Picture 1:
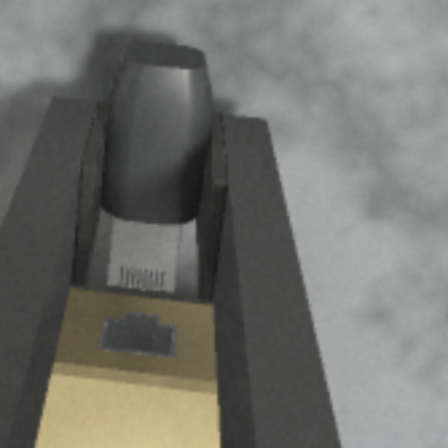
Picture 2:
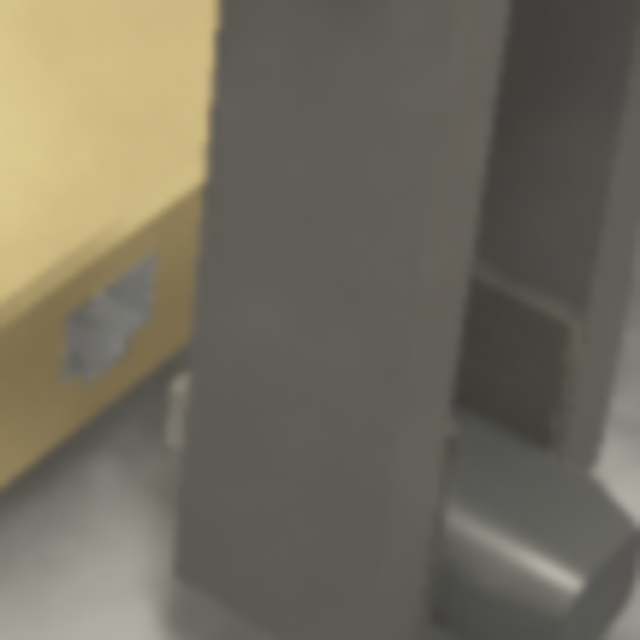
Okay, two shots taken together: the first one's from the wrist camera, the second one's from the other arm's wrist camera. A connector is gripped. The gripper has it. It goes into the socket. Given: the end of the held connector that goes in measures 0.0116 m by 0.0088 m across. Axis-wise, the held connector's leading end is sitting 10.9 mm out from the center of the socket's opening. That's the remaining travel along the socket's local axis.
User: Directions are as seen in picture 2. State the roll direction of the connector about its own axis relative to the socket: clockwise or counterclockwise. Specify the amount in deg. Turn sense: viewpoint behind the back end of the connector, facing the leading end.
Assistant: Counterclockwise, 1°
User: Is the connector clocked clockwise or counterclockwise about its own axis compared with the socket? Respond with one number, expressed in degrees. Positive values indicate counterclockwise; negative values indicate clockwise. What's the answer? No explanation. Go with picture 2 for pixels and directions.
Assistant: 1
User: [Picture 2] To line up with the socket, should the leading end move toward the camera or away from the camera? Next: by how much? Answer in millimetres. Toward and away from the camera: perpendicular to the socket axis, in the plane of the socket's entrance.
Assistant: Toward, 1.7 mm
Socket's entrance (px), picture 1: [138, 337]
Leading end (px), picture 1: [141, 277]
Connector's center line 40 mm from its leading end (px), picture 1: [164, 67]
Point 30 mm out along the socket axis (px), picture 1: [154, 186]
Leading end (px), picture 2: [205, 381]
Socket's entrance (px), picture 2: [109, 317]
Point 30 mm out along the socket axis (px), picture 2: [377, 464]
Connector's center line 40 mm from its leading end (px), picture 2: [580, 587]
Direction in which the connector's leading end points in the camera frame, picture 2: [-0.77, -0.42, 0.48]
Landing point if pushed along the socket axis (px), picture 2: [111, 330]
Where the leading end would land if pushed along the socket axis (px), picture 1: [136, 329]
